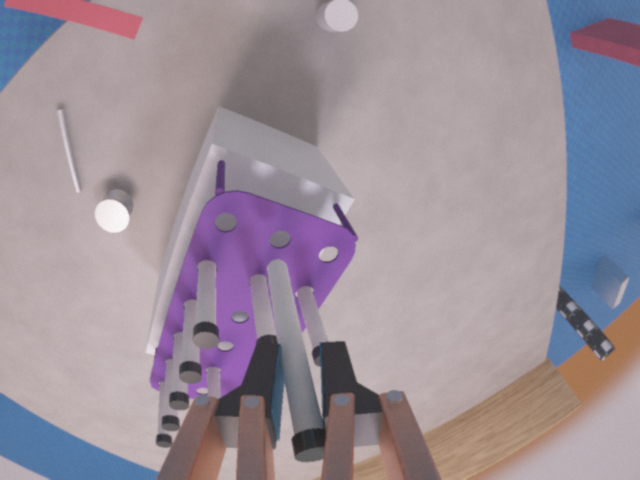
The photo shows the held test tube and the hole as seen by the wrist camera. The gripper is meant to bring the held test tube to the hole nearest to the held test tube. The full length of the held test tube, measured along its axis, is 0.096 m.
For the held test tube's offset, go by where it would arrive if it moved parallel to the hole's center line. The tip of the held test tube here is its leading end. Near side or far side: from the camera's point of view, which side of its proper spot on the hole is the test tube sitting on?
Near side
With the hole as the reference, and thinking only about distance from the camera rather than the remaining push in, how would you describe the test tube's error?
Closer to the camera than the target
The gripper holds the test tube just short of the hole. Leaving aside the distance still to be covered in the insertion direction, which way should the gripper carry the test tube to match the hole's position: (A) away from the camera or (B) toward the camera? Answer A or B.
A
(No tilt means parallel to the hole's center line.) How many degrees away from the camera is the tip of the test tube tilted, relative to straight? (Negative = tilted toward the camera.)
1.7°
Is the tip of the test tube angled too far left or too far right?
Too far right
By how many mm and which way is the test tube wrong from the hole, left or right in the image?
4.9 mm left
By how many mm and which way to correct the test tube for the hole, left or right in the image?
4.9 mm right
